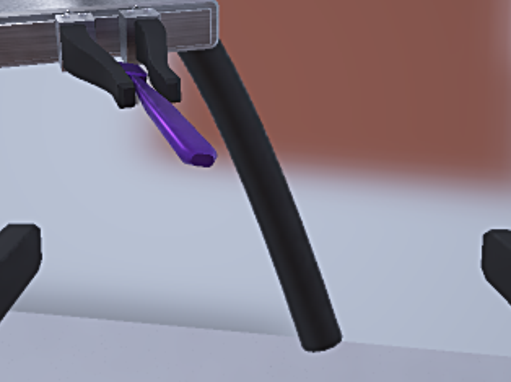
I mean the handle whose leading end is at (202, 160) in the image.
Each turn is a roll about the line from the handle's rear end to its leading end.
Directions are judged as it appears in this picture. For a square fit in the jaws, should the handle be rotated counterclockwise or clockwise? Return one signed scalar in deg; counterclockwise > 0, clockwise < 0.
14
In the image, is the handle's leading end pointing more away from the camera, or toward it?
Toward
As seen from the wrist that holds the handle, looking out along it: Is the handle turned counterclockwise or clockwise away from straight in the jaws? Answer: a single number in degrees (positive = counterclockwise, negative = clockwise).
14
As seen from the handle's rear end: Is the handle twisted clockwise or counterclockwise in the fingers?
Counterclockwise
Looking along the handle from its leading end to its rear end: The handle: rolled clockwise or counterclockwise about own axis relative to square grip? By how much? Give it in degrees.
14° clockwise
